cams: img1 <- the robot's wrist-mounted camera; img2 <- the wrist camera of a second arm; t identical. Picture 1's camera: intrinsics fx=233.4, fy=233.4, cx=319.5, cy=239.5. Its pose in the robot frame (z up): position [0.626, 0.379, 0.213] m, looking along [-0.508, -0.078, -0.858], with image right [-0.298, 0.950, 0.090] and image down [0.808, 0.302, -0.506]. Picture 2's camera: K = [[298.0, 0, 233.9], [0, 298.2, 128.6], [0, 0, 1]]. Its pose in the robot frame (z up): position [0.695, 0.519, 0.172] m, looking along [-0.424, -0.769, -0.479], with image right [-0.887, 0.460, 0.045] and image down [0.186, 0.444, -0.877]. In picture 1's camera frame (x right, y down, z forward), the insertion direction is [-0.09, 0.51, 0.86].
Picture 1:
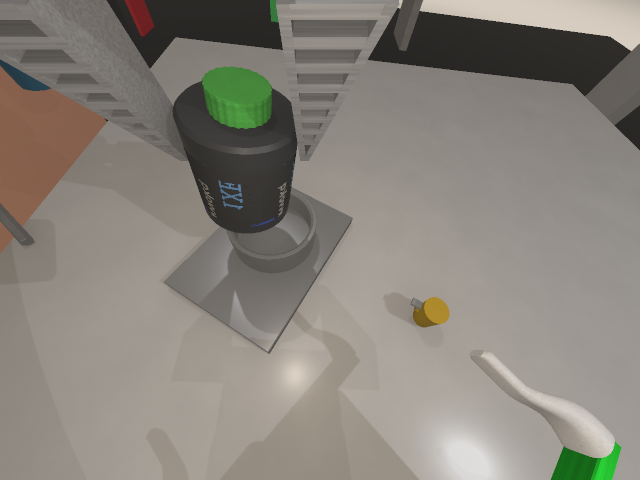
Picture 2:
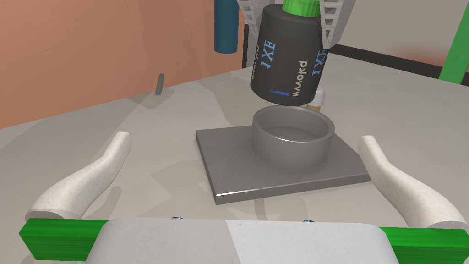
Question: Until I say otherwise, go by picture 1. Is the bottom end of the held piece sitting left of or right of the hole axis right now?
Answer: Left
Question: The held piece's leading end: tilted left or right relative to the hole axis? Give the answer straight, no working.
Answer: Left
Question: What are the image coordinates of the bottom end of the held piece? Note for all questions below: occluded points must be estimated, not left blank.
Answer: (248, 200)
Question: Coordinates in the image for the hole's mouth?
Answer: (272, 218)
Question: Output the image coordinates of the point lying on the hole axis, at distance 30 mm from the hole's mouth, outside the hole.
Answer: (268, 196)
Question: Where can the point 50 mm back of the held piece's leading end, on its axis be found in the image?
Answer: (243, 146)
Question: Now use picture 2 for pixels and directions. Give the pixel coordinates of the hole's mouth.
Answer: (293, 121)
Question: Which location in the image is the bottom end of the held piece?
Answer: (281, 91)
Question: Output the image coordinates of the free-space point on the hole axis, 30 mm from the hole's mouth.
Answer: (297, 92)
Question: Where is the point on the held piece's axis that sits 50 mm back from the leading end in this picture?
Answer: (293, 39)
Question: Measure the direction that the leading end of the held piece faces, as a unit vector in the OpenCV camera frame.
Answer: [-0.13, 0.83, 0.54]
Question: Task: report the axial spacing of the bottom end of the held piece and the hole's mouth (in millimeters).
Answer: 27.3 mm
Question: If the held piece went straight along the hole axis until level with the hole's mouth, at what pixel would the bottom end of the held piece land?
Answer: (278, 116)
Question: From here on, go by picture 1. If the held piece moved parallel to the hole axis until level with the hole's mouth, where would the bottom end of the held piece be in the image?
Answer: (253, 220)
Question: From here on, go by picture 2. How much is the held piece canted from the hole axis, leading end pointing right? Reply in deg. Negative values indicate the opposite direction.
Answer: -6
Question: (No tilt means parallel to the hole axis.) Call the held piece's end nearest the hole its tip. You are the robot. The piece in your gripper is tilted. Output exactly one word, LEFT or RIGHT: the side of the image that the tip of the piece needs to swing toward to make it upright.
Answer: RIGHT
